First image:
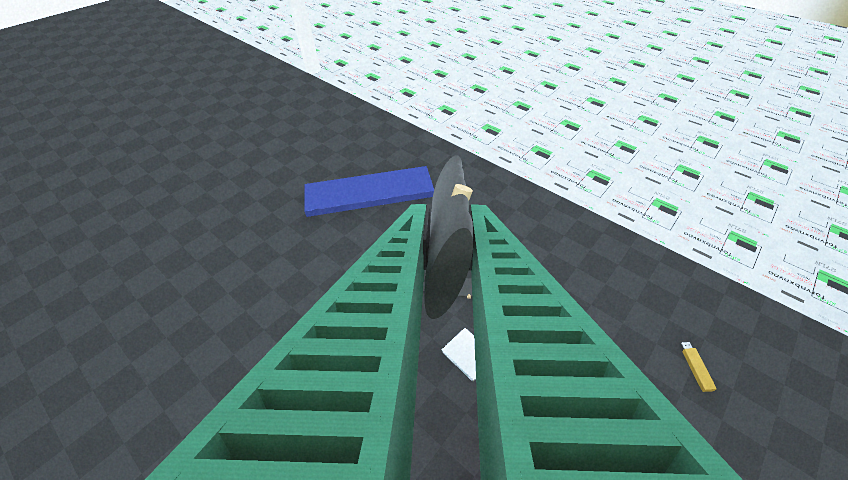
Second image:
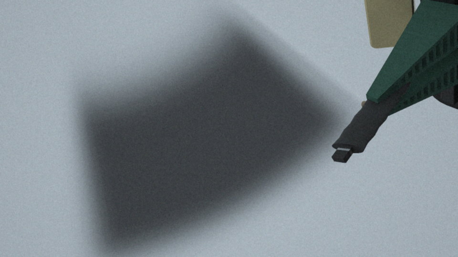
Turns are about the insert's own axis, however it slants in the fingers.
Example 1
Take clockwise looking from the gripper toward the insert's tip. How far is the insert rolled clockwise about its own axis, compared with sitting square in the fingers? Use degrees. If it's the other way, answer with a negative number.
17.7
